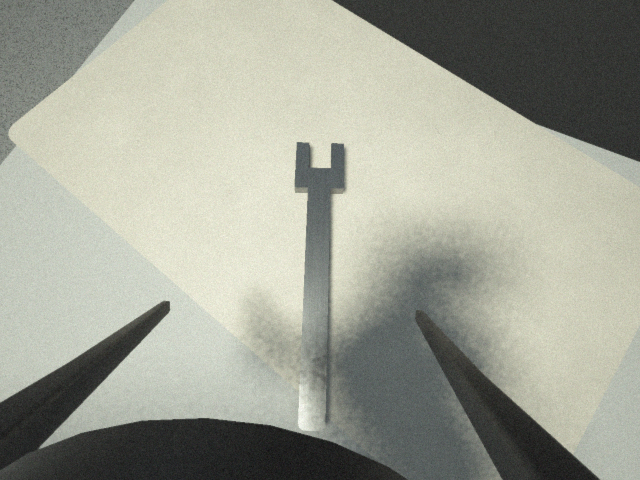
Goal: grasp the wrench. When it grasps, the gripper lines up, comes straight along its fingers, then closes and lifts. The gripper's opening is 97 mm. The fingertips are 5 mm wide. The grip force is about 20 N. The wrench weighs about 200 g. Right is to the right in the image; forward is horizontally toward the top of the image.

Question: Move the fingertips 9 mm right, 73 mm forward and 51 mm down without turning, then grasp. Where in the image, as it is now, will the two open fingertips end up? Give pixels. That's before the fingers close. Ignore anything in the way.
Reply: (234, 192) and (398, 197)

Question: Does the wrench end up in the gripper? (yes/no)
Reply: no
